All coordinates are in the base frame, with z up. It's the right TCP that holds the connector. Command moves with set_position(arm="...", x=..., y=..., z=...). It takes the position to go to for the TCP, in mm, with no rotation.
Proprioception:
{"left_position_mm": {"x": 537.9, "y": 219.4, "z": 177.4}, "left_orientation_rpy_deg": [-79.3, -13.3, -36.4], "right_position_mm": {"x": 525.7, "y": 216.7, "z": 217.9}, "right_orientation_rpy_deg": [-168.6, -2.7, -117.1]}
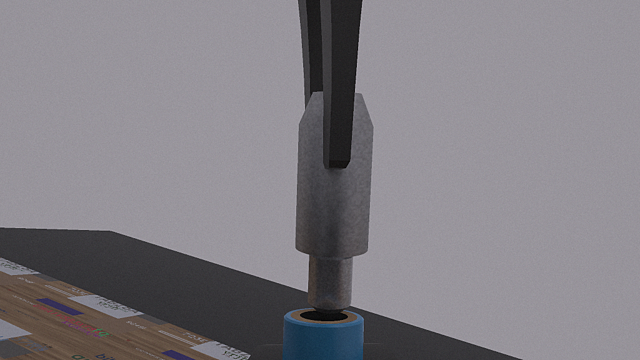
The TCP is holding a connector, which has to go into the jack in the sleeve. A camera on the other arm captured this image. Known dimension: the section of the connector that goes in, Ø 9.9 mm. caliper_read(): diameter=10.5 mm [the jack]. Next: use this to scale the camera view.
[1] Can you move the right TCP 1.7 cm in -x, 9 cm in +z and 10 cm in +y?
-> set_position(arm="right", x=508.7, y=316.7, z=307.9)
